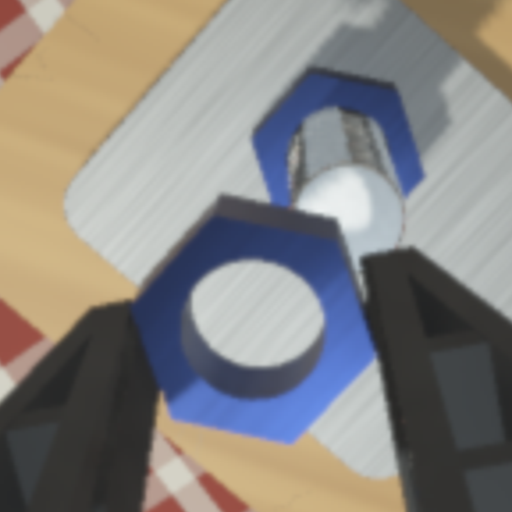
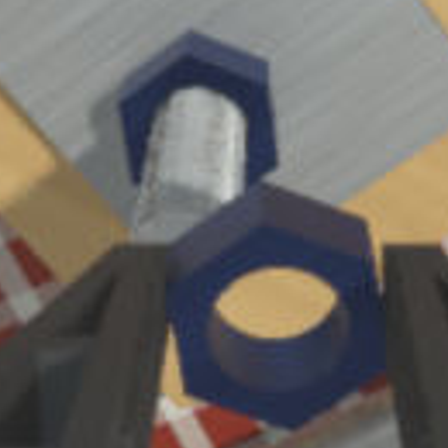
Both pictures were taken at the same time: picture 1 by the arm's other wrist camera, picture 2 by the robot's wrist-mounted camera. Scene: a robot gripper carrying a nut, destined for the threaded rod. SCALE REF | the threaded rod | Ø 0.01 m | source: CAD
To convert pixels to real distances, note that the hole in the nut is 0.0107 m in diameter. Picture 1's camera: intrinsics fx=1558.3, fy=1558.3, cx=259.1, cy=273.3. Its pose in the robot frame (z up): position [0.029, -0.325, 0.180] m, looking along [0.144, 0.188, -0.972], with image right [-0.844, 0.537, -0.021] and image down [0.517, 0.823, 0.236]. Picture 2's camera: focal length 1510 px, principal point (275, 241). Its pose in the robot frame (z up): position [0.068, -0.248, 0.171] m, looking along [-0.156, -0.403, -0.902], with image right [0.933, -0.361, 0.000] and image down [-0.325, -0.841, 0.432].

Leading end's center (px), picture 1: (259, 301)
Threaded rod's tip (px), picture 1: (348, 219)
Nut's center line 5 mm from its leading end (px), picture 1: (255, 318)
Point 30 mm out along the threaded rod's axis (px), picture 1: (364, 313)
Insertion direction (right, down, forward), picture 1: [0.02, -0.24, 0.97]
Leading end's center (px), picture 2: (274, 280)
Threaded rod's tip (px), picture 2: (182, 265)
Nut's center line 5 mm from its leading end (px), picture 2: (276, 309)
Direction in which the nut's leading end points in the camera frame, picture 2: [-0.03, -0.43, 0.90]
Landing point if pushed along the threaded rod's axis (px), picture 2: (274, 232)
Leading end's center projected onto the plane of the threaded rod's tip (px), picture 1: (261, 274)
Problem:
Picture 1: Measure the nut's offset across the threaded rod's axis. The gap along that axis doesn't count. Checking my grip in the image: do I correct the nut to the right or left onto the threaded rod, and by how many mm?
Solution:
Right, 7 mm
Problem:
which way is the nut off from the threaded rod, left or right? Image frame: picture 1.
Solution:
left
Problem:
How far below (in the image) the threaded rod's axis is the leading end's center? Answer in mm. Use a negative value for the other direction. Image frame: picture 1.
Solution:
5
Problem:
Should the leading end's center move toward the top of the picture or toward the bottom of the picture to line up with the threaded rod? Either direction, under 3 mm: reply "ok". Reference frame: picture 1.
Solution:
Up
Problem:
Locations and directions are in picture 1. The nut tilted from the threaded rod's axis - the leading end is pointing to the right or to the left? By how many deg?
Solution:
2° right
